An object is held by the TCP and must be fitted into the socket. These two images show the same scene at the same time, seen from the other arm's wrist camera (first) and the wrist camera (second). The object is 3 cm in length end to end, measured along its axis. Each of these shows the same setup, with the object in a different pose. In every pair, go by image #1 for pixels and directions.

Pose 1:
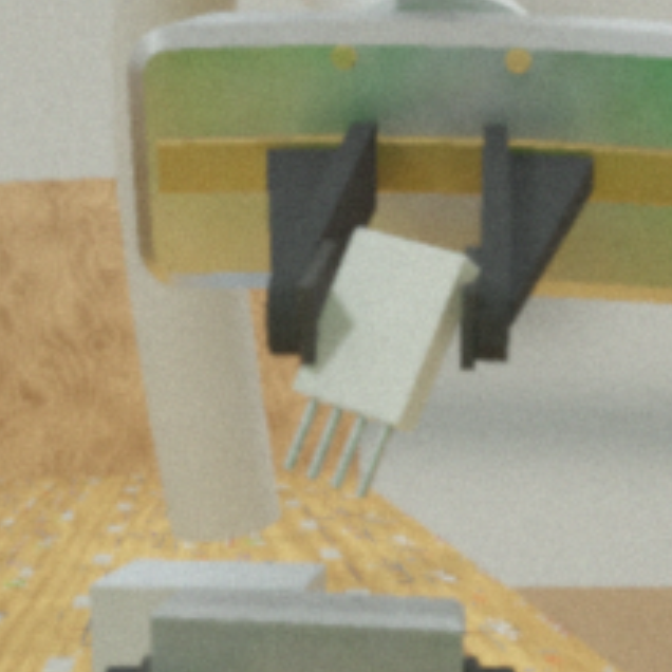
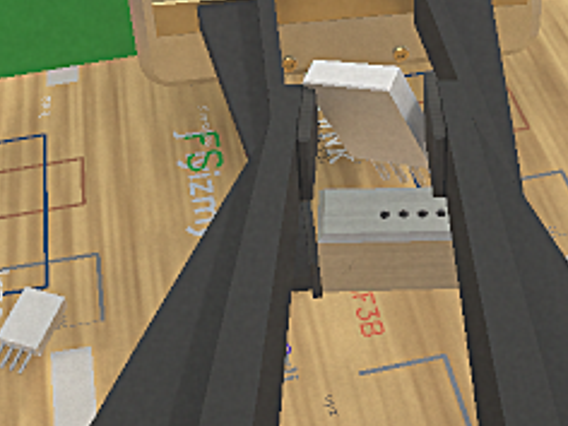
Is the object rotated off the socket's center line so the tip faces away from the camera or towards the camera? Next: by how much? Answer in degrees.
6 deg towards
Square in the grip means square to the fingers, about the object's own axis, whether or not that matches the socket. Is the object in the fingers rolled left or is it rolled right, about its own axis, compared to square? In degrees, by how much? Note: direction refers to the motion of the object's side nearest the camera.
24 deg left
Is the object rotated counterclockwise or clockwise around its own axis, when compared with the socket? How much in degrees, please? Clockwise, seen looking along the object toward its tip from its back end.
25 deg clockwise
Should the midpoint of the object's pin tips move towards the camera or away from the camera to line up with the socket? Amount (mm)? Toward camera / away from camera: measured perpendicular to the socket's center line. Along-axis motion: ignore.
4.1 mm towards
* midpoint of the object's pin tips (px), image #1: (323, 483)
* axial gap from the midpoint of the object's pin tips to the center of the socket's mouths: 13.0 mm

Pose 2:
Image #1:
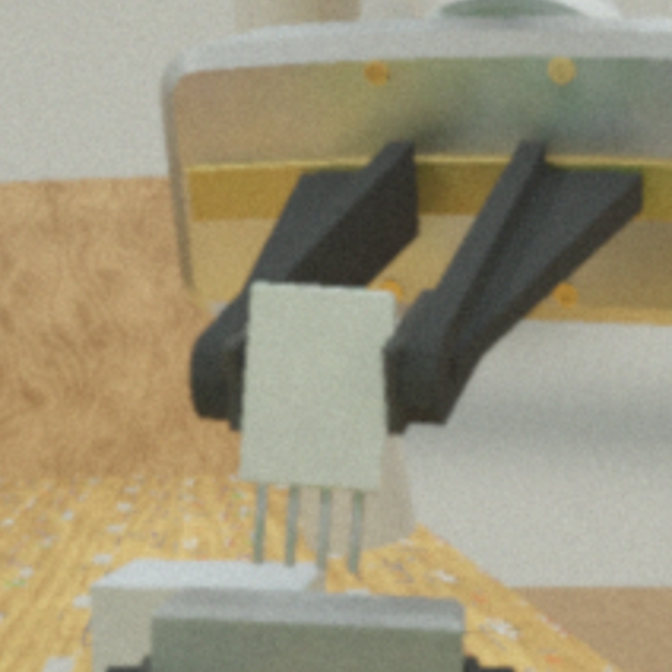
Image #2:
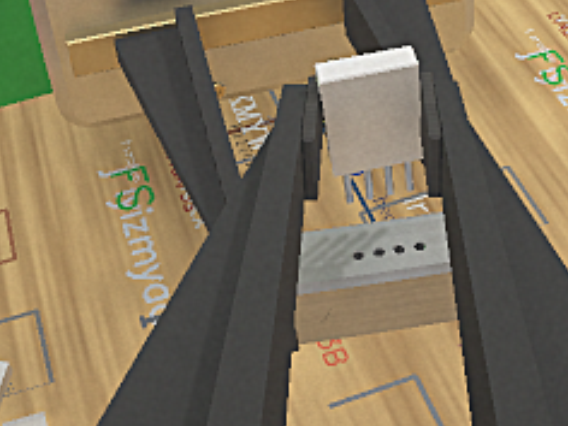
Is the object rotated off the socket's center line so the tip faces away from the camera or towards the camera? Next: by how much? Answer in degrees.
1 deg towards
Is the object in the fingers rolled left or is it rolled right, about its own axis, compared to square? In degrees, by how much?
11 deg right
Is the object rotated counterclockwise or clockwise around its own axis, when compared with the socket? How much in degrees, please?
2 deg counterclockwise
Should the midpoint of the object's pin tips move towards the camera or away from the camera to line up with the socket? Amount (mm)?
8.3 mm away
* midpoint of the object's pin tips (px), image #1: (305, 568)
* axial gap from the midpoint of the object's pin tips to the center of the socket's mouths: 5.0 mm

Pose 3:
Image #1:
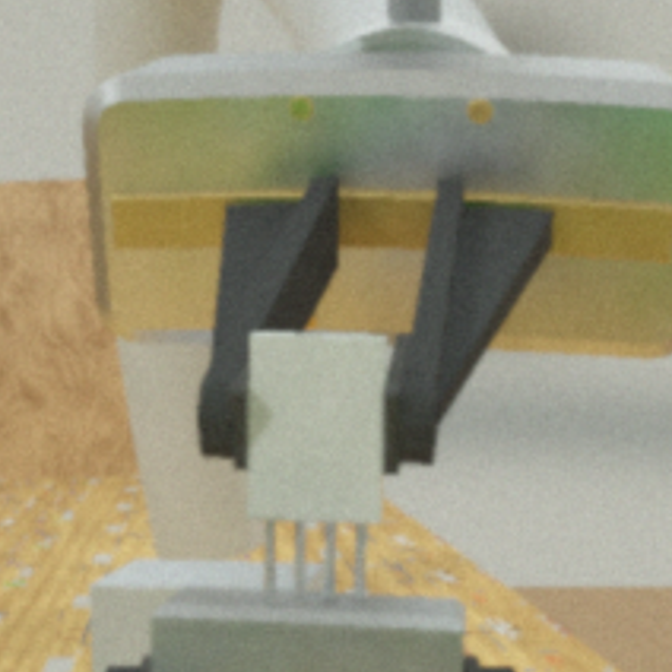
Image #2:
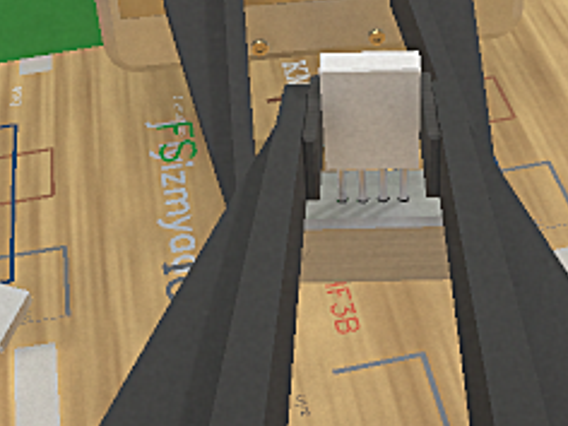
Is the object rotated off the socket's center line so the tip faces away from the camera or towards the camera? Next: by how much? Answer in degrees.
0 deg
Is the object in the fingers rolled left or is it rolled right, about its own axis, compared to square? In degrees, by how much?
0 deg
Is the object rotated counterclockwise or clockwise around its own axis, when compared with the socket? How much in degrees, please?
0 deg
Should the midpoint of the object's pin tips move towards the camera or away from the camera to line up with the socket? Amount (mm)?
0.0 mm
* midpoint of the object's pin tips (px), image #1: (314, 597)
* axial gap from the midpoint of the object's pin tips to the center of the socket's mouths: 0.1 mm

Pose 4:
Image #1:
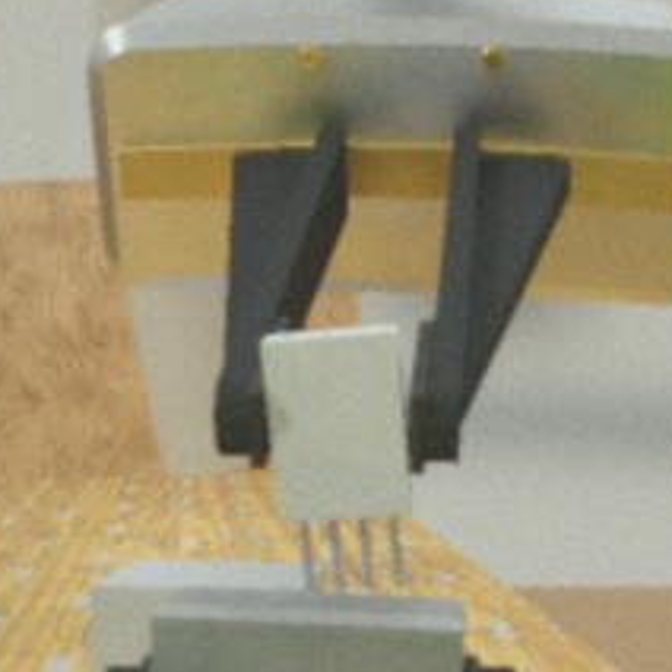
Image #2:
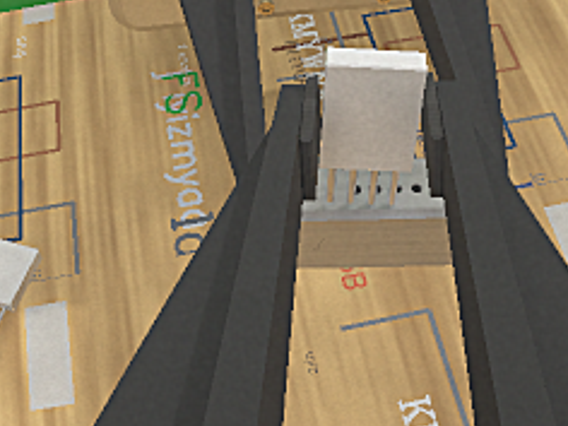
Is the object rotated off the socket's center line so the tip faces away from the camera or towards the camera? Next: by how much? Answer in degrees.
7 deg away
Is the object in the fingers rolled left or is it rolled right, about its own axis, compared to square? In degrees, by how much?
0 deg
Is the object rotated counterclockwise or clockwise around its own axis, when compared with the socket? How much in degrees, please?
0 deg
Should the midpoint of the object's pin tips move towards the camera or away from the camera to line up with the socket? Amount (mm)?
2.6 mm towards
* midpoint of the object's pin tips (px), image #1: (354, 588)
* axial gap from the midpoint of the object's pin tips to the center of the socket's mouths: 0.8 mm

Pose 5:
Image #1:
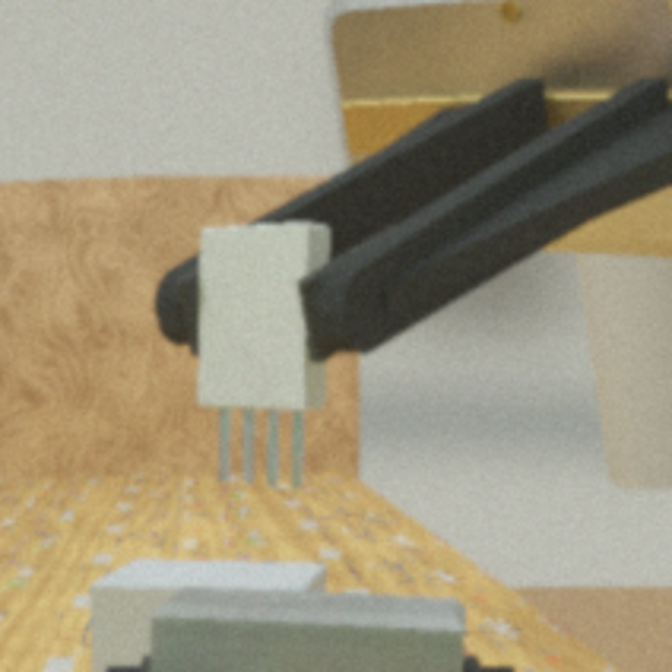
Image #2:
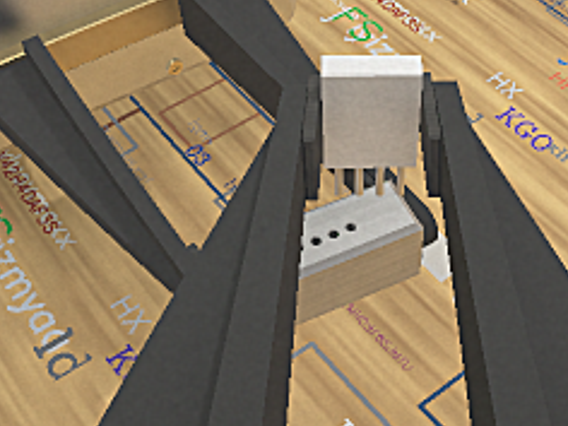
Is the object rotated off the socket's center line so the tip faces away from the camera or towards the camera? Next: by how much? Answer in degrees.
0 deg
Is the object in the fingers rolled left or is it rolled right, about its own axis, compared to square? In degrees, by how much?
0 deg
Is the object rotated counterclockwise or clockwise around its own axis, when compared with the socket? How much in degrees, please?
26 deg clockwise
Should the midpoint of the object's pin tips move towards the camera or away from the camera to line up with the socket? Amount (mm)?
4.5 mm towards
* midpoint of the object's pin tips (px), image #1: (259, 484)
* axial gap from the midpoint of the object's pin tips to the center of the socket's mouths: 12.7 mm

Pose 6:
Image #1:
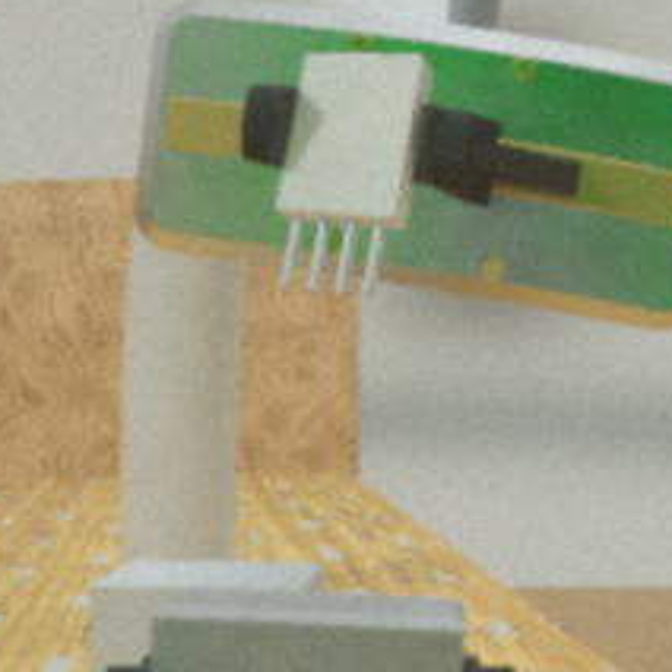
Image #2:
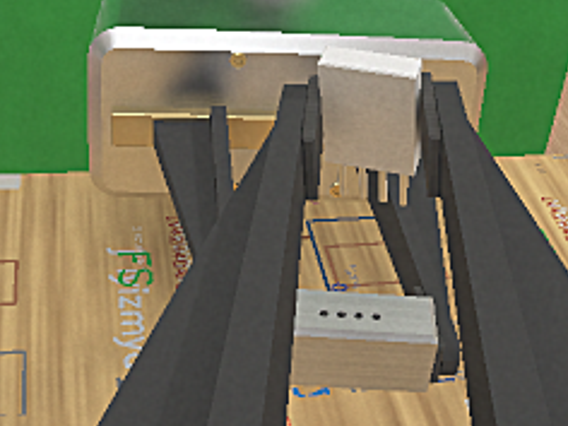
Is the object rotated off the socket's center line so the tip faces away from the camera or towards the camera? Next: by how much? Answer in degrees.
9 deg towards
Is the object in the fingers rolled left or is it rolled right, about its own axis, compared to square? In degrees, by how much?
15 deg left
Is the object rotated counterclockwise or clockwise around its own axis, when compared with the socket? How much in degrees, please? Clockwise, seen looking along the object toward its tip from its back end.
15 deg clockwise
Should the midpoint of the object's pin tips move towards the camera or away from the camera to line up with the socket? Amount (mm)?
8.0 mm towards
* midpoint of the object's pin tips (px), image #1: (326, 291)
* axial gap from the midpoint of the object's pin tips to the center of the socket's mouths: 35.7 mm
